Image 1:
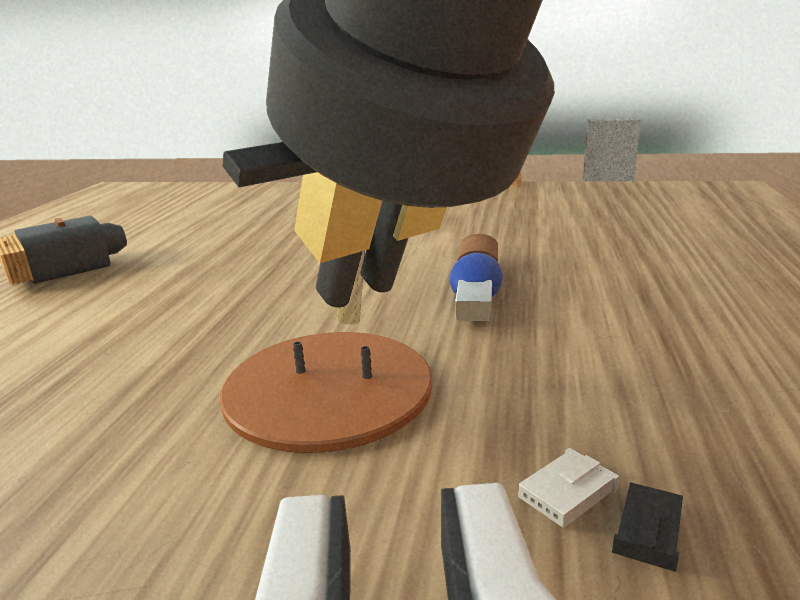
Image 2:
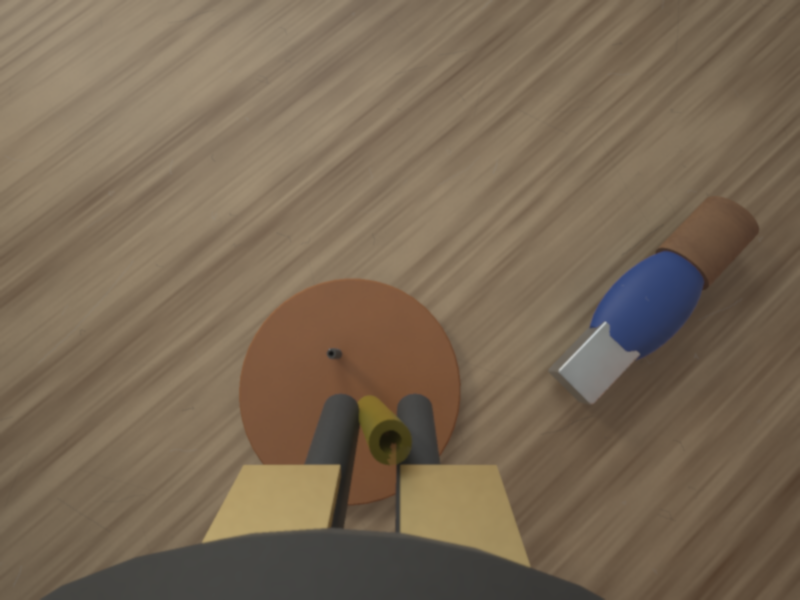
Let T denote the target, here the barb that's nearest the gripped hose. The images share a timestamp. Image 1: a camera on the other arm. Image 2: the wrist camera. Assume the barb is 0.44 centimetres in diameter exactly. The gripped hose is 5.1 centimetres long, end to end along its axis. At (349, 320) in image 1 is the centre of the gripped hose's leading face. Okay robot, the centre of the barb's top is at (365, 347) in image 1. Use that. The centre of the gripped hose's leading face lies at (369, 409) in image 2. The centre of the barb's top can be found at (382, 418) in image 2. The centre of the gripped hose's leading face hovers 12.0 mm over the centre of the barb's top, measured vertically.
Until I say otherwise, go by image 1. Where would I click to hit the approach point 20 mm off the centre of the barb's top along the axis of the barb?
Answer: (361, 303)

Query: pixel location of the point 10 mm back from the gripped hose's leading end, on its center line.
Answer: (350, 297)

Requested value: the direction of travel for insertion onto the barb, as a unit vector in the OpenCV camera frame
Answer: [0.05, 0.91, 0.40]

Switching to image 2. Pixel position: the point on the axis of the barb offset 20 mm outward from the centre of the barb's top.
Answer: (379, 428)

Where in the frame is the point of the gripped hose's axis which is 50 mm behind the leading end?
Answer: (390, 441)

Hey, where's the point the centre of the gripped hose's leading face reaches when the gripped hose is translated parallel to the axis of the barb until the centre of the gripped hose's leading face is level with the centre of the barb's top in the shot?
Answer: (371, 405)

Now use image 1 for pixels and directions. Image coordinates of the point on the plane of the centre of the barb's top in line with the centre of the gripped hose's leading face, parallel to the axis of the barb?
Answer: (351, 346)

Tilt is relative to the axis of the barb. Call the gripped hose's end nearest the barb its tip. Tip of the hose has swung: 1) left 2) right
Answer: 1

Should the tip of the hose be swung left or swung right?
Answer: It should be swung right.

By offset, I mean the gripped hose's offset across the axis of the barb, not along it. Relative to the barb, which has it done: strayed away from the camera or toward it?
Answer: away

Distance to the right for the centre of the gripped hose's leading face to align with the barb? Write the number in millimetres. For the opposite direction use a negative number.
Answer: +5.7
